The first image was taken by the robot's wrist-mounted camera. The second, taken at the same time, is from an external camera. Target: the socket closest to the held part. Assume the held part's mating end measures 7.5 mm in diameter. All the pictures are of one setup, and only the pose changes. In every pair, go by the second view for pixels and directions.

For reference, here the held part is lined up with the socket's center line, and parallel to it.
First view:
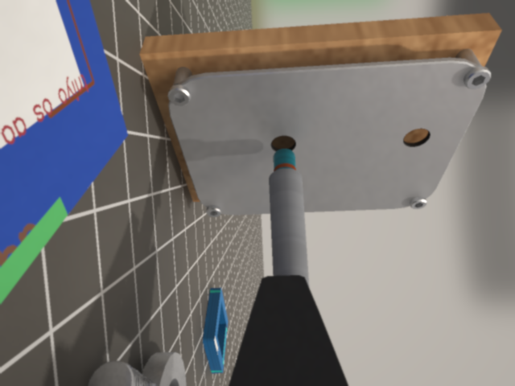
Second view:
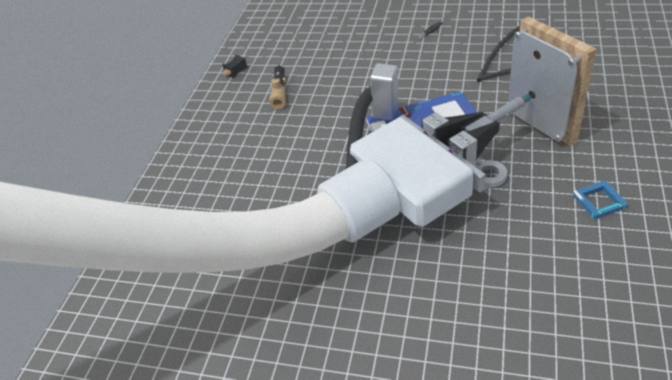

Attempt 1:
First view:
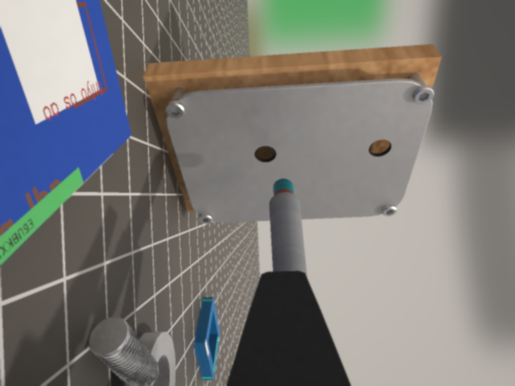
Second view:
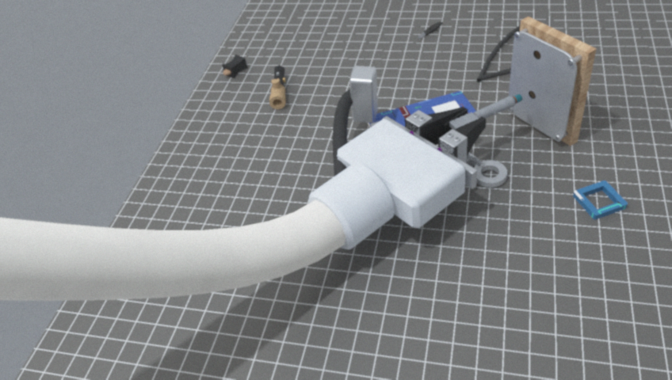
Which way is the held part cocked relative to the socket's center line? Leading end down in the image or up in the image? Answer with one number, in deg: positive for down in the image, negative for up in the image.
6
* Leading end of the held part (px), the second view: (520, 97)
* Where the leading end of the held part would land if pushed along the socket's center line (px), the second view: (533, 89)
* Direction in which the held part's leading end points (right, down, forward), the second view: [0.89, -0.39, 0.25]
